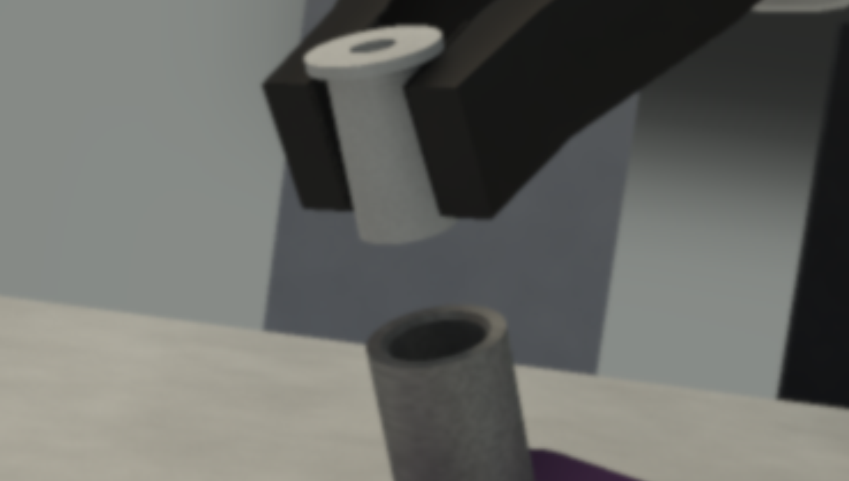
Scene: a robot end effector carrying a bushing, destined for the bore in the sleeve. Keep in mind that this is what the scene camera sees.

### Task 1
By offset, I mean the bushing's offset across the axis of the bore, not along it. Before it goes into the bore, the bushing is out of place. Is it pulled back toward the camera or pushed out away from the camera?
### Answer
Pushed out

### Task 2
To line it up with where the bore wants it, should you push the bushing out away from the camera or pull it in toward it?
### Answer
Pull in

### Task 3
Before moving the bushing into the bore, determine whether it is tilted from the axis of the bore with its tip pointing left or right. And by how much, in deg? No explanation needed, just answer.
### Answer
right, 0.3°

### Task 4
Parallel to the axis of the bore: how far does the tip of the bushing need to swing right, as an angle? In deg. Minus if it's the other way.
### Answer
-0.3

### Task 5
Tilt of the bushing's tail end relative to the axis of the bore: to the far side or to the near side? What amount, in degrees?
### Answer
far side, 3.2°
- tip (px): (408, 226)
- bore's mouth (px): (435, 335)
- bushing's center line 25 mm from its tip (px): (378, 74)
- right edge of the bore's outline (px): (484, 326)
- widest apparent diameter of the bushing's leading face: 100 px
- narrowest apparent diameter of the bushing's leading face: 31 px
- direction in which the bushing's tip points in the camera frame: [0.16, 0.92, 0.37]
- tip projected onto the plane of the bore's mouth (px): (429, 331)
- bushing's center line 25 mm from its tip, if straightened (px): (379, 76)
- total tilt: 3.2°
